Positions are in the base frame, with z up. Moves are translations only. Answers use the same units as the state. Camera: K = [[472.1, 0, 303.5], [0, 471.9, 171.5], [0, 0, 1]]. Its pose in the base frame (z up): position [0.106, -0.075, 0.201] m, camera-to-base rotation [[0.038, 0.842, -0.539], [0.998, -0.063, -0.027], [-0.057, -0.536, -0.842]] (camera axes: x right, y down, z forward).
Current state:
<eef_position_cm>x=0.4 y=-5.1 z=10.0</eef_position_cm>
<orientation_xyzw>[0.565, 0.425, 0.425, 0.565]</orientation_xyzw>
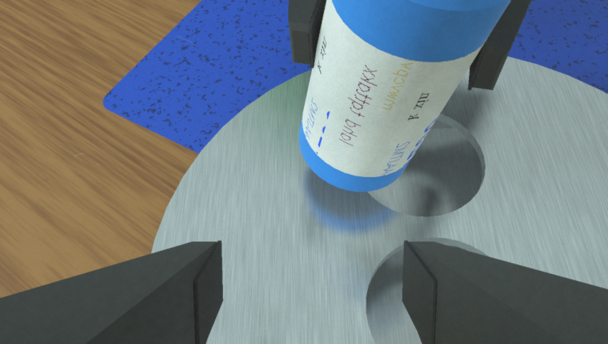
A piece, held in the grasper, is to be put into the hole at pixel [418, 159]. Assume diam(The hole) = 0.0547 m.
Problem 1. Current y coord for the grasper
-5.1
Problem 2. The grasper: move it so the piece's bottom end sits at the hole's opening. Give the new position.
x=0.6 y=-2.3 z=8.9
